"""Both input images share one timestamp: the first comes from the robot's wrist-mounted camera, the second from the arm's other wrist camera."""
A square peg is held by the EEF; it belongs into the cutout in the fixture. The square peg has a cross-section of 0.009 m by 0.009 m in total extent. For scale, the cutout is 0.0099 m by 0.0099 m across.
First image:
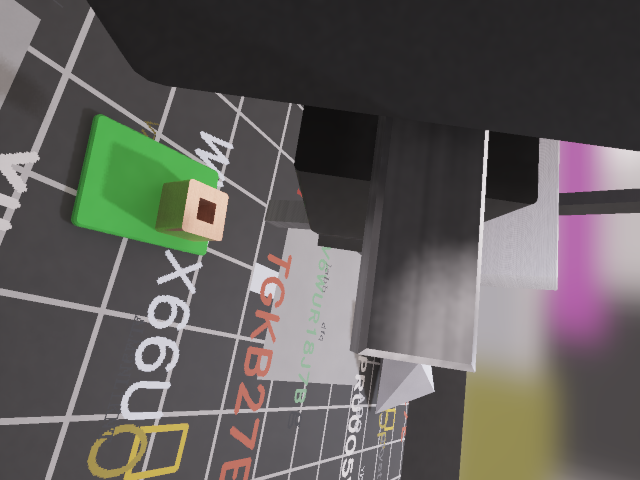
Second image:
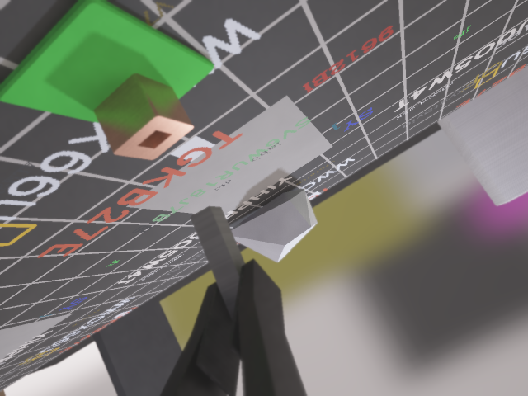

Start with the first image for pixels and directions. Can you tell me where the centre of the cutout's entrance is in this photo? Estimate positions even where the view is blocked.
(206, 211)
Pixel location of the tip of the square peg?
(272, 213)
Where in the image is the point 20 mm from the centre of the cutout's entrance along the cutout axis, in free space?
(239, 209)
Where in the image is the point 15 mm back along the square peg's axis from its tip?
(301, 215)
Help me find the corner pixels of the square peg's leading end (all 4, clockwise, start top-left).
(268, 199), (281, 207), (276, 227), (263, 220)
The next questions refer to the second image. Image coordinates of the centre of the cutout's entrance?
(155, 139)
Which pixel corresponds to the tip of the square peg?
(205, 211)
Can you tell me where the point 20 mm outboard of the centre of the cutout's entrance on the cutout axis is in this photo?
(178, 185)
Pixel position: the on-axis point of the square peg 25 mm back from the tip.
(231, 273)
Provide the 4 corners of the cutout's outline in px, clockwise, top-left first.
(137, 145), (155, 129), (172, 134), (154, 149)
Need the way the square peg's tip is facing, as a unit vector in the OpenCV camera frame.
[-0.40, -0.89, 0.21]
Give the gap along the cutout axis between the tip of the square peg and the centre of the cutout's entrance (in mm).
31.0 mm
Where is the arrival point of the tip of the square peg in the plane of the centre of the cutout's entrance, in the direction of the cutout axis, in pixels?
(170, 143)
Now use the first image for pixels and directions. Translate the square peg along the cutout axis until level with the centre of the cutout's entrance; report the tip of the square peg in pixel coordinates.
(221, 216)
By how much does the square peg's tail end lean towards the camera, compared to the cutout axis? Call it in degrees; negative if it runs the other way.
2
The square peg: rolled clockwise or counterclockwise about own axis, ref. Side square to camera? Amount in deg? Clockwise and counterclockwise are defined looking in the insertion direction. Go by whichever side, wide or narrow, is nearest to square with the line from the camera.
Clockwise, 18°
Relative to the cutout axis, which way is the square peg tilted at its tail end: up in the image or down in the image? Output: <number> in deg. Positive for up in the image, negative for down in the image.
-4
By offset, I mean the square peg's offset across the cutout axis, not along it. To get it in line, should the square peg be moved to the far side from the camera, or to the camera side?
To the camera side, 8.6 mm.
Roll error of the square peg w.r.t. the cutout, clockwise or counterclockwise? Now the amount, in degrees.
Clockwise, 4°
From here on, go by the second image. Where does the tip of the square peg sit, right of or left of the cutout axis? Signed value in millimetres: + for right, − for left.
4.4
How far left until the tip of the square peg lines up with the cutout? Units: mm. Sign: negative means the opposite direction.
4.4
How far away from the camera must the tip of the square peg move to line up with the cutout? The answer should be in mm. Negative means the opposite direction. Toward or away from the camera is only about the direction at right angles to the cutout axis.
-7.9
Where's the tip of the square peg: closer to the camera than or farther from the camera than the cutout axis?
Farther
